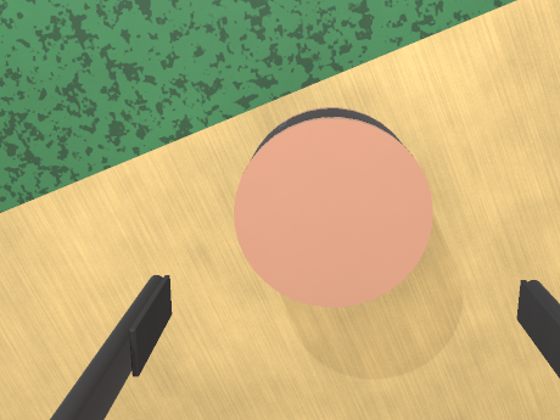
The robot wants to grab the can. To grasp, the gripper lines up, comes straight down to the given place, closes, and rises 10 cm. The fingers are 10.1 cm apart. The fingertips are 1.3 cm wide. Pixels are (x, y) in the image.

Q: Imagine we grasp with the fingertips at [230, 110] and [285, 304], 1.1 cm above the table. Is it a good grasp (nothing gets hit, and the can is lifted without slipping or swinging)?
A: No
